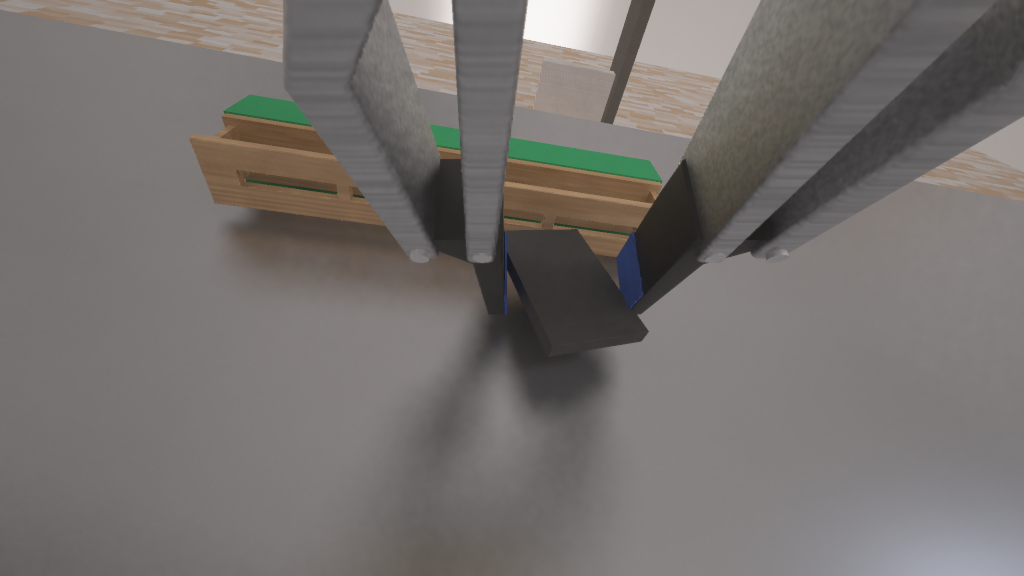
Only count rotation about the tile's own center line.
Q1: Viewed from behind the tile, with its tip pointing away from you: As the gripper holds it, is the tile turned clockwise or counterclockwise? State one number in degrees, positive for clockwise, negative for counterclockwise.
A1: 14

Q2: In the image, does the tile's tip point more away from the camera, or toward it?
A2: away
